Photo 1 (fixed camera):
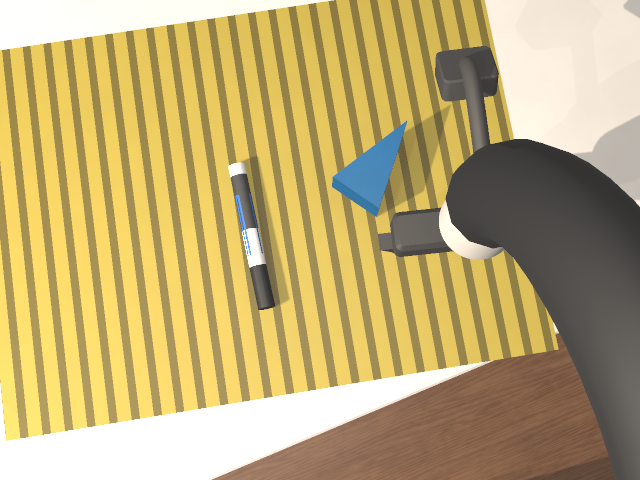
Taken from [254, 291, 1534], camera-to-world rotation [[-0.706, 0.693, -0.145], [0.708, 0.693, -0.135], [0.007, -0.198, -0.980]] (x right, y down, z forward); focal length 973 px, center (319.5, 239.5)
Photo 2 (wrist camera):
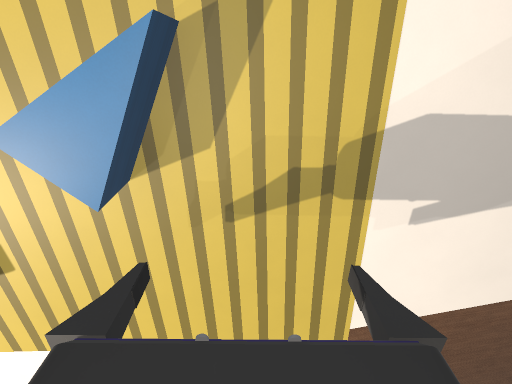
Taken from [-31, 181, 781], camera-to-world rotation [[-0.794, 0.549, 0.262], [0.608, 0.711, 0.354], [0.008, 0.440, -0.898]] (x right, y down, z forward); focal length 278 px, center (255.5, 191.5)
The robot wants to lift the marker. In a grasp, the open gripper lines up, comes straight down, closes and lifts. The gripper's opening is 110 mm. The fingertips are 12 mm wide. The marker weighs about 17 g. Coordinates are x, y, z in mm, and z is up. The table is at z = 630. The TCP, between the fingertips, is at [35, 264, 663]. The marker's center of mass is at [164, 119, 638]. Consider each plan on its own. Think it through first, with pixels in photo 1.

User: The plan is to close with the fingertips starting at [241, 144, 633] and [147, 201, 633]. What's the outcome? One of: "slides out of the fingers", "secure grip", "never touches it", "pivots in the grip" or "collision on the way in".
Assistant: Open fingertips: [210, 312] and [325, 284]
Their height above the table: 3 mm
Way in: clear.
The fingers overlap it by 13 mm from their tips.
Width at the pads: 15 mm
Once gripped, the pads press on it head-on.
Weight: about 17 g
Center of mass: [251, 236], 61 mm horizontally from the middle of where it's gripped
The pads can hold that.
Answer: secure grip

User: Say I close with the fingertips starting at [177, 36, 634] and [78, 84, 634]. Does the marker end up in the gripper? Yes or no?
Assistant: Open fingertips: [180, 185] and [289, 149]
Their height above the table: 4 mm
Way in: clear.
The fingers overlap it by 12 mm from their tips.
Width at the pads: 16 mm
Once gripped, the pads press on it head-on.
Weight: about 17 g
Center of mass: [251, 236], 68 mm horizontally from the middle of where it's gripped
The pads can hold that.
Answer: Yes
